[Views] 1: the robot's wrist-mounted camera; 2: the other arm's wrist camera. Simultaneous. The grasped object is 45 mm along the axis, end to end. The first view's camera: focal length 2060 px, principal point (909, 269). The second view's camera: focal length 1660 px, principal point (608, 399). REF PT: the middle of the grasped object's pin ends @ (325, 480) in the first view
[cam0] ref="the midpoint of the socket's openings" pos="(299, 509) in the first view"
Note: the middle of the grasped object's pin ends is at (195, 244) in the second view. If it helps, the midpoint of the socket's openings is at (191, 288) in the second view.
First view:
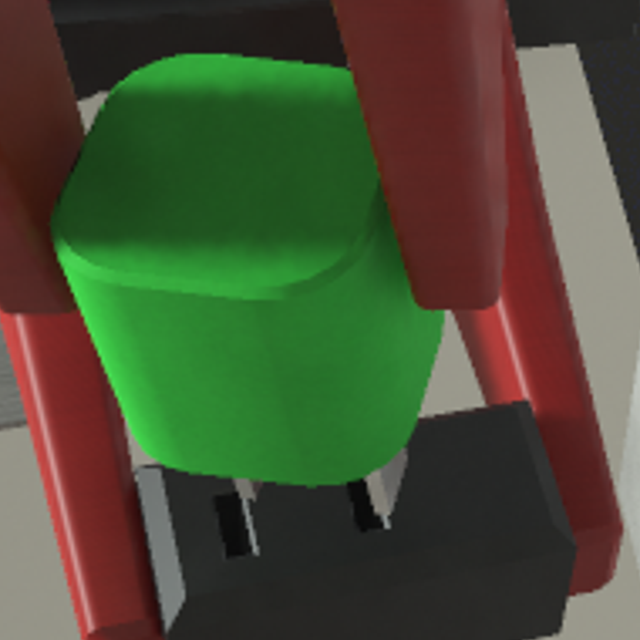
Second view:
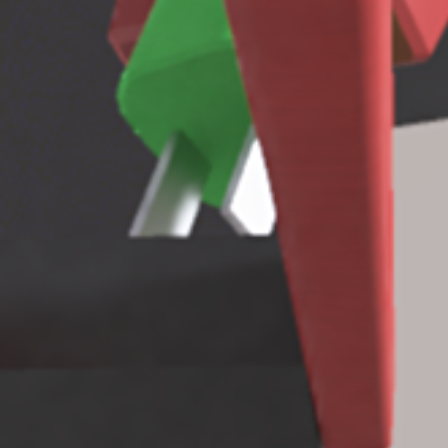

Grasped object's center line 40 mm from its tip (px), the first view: (243, 204)
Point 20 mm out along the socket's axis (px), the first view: (300, 392)
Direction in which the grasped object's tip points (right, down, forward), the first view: [-0.06, 0.63, 0.78]
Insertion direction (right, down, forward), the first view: [-0.23, 0.63, 0.74]
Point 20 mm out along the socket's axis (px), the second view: (211, 161)
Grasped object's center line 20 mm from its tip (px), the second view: (240, 122)
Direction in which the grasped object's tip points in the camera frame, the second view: [-0.12, 0.78, -0.62]
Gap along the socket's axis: 11.0 mm
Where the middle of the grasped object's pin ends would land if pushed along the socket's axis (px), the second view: (183, 316)
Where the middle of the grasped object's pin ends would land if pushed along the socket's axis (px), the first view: (323, 542)
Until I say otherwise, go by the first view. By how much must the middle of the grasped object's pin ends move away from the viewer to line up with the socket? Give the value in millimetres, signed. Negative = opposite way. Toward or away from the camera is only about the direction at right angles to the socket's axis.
3.8
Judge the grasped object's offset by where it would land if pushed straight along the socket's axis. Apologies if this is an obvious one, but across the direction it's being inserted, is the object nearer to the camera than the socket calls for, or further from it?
nearer
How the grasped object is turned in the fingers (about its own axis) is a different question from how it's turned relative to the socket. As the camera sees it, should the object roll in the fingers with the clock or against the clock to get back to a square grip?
against the clock
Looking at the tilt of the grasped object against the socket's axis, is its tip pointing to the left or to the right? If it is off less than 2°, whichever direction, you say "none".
Right
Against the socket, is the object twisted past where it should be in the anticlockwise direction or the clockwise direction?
clockwise
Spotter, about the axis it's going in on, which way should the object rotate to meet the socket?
Counterclockwise
